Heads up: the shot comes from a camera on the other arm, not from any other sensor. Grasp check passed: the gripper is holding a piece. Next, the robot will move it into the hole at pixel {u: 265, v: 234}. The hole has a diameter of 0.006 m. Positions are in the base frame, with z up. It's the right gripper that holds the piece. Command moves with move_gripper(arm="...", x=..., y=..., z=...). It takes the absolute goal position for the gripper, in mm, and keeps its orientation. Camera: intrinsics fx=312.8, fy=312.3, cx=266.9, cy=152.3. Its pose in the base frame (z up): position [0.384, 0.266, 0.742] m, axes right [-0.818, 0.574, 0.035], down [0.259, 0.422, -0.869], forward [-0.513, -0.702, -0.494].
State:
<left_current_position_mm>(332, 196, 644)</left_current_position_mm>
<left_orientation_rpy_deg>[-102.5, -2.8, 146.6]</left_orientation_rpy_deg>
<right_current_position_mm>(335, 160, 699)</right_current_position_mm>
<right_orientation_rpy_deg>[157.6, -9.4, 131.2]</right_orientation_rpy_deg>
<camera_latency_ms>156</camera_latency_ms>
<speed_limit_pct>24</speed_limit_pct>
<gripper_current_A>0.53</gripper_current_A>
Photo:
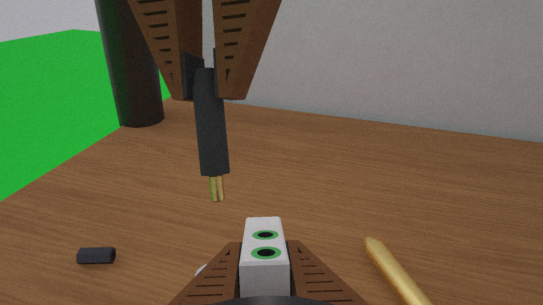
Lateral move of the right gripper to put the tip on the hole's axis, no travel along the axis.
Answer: move_gripper(arm="right", x=324, y=175, z=703)
